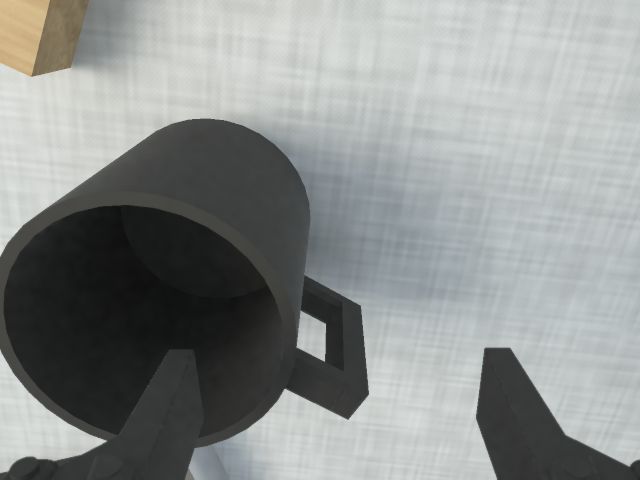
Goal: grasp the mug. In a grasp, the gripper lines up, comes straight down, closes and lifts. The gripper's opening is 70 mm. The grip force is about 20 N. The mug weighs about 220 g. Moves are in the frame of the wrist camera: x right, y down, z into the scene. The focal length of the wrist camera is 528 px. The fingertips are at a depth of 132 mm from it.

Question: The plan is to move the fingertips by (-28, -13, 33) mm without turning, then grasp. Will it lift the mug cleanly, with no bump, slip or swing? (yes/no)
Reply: yes

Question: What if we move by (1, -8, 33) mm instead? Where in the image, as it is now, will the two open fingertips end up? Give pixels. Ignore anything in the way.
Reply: (226, 331) and (451, 329)

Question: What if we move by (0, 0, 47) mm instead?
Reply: (230, 347) and (437, 346)

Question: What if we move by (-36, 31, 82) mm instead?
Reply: (155, 406) and (328, 405)
